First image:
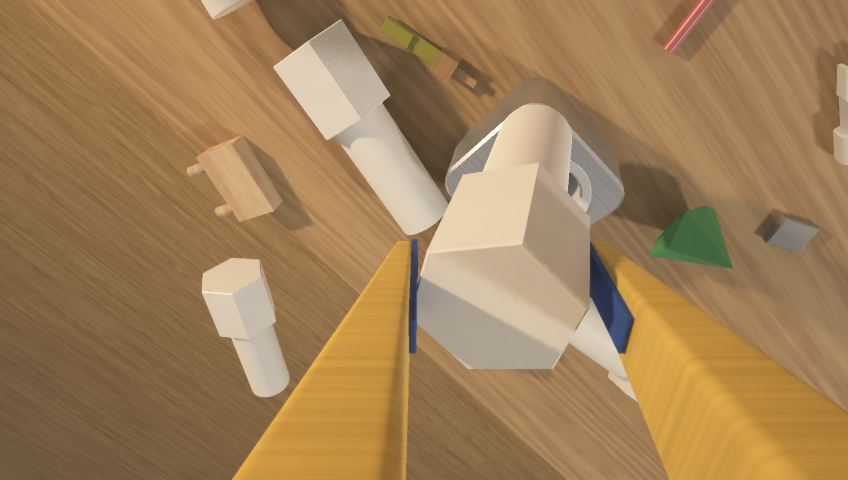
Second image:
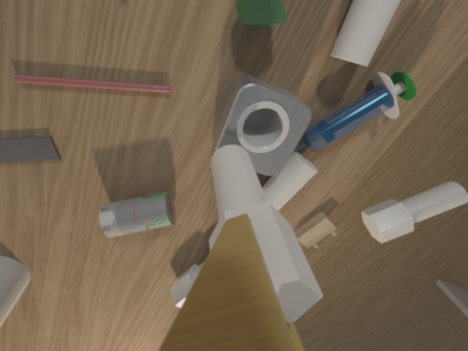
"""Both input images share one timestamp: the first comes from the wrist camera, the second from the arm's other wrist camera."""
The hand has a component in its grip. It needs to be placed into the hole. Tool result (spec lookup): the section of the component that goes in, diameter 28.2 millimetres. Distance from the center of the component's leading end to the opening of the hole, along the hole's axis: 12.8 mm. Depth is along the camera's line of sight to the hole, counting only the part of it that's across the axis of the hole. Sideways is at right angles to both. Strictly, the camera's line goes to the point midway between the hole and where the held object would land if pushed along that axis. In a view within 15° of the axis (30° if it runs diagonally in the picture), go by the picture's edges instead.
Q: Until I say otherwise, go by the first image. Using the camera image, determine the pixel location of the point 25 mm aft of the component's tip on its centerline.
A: (527, 167)

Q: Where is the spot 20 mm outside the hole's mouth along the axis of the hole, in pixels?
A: (544, 219)

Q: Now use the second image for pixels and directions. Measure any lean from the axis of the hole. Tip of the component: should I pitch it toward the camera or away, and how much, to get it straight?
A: Away, 5°

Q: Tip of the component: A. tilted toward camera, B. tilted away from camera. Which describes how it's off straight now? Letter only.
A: A

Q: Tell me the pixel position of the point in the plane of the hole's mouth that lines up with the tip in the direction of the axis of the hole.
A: (228, 153)

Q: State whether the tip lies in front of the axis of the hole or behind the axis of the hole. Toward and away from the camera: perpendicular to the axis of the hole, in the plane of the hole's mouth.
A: behind

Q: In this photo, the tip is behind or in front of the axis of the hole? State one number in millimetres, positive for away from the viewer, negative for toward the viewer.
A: 7.2

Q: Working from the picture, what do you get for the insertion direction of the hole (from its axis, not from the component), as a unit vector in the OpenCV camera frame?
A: [-0.14, -0.54, 0.83]

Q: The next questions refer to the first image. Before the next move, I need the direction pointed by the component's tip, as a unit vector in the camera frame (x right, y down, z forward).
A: [0.27, -0.55, 0.79]

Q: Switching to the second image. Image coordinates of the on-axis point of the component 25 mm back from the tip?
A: (236, 183)

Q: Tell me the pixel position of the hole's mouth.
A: (263, 128)

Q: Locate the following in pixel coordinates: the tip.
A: (230, 161)

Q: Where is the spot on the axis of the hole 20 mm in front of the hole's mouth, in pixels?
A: (270, 140)

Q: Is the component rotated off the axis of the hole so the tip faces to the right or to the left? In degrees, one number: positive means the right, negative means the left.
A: 0

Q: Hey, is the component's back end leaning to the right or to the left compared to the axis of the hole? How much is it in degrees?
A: 0°

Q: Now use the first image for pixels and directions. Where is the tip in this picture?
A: (534, 139)

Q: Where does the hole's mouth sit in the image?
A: (544, 196)

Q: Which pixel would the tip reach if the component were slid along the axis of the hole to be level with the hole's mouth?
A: (534, 127)
